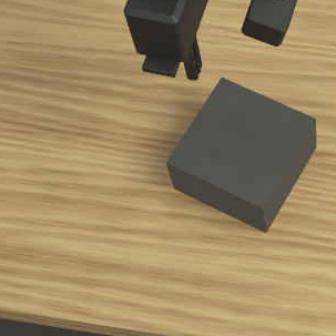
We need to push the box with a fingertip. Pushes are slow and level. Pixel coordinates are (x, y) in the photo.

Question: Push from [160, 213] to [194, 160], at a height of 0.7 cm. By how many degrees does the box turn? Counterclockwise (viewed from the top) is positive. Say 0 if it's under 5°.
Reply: -23
